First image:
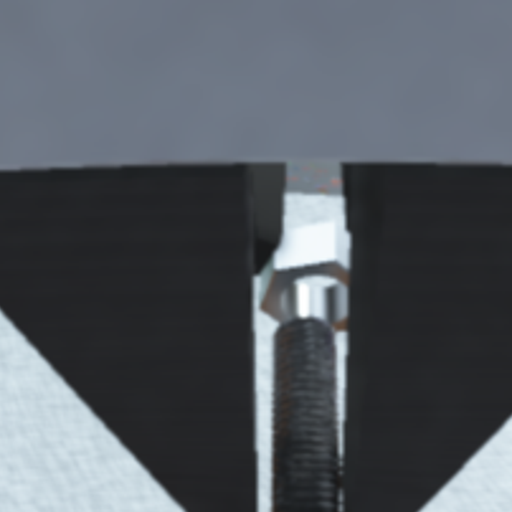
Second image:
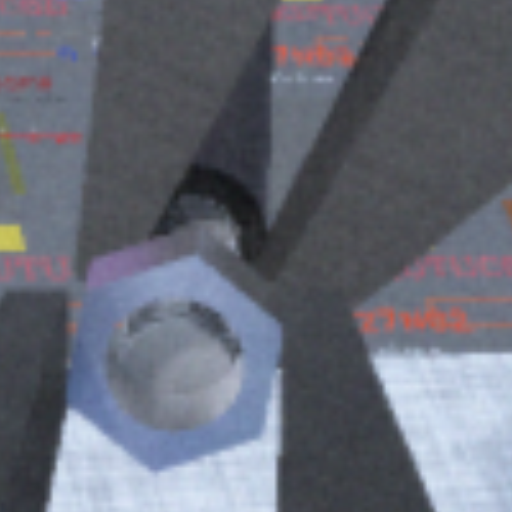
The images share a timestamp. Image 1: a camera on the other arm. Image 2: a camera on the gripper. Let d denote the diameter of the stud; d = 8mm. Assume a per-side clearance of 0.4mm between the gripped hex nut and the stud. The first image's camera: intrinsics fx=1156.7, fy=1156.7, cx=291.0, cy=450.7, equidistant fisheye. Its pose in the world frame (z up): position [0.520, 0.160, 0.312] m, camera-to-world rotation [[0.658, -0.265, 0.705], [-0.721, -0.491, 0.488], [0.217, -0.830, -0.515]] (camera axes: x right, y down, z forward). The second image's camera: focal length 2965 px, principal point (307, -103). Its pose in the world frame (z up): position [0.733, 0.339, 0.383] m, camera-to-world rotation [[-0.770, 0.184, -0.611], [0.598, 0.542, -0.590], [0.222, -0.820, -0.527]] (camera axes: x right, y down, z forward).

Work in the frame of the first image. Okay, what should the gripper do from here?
Shift the gripped hex nut 1.6 mm left and 3.7 mm away from the camera. Then guide it straight on.
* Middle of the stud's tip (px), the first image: (304, 335)
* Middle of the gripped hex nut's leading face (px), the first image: (316, 301)
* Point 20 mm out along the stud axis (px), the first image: (303, 225)
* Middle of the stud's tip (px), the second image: (174, 376)
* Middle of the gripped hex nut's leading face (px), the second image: (178, 329)
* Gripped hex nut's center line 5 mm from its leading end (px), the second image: (175, 355)
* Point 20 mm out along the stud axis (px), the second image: (162, 491)
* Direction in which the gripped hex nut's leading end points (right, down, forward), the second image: [0.00, -0.18, 0.98]
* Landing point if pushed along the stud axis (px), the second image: (179, 318)
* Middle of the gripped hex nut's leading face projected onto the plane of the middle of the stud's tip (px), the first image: (317, 314)
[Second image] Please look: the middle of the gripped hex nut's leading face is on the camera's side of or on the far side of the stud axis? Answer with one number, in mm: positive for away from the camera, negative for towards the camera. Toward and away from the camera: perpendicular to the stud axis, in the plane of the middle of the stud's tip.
-4.0
